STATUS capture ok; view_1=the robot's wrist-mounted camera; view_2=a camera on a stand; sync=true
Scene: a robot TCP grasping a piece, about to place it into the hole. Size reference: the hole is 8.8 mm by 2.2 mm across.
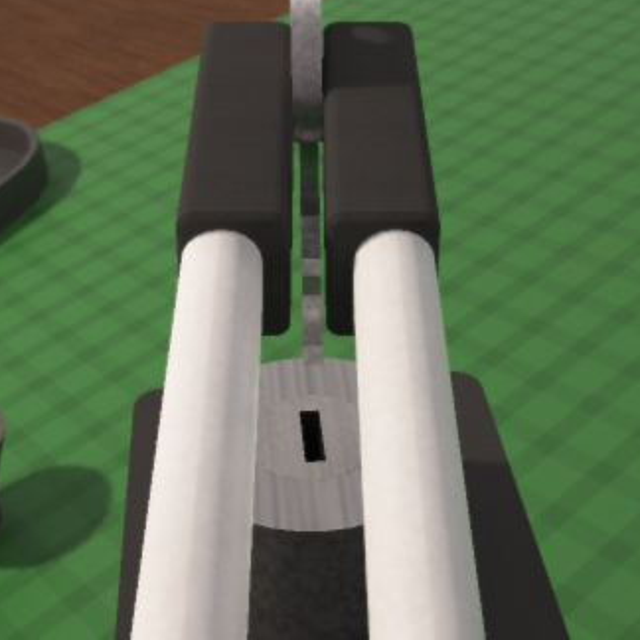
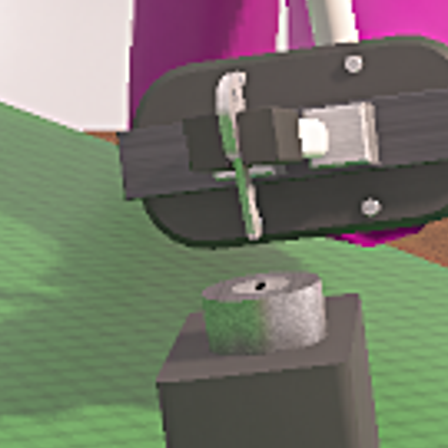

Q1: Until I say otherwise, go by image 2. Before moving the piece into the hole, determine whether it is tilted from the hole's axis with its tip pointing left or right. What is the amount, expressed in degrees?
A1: 2.4° right

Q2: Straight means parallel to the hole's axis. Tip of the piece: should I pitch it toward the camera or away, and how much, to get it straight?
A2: Toward, 14.3°

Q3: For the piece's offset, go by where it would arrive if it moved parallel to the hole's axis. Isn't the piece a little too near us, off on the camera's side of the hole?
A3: No

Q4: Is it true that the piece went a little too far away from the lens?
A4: Yes
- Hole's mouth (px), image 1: [312, 435]
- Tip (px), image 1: [313, 360]
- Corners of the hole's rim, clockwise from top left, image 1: [299, 411], [319, 410], [326, 461], [305, 462]
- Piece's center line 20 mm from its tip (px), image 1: [309, 169]
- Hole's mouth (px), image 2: [260, 285]
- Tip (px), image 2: [255, 237]
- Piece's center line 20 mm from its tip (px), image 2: [241, 163]
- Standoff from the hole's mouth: 11.7 mm
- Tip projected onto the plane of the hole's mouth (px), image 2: [261, 282]
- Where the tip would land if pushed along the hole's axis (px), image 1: [314, 456]
